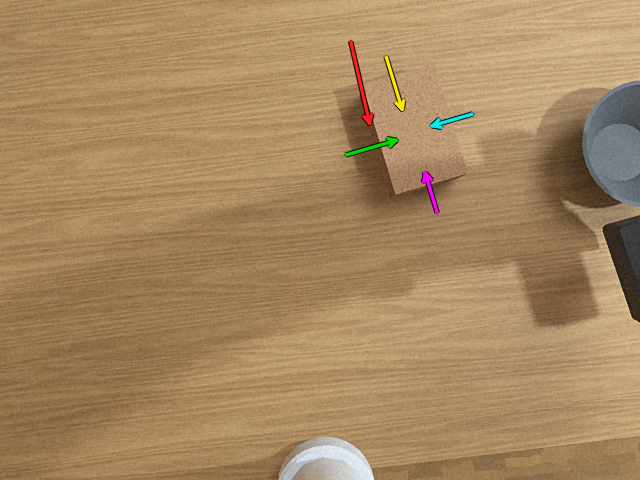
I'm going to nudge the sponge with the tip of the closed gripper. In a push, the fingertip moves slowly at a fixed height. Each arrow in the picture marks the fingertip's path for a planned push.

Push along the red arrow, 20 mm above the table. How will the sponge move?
It slides, and turns counterclockwise by about 20° (seen from above).
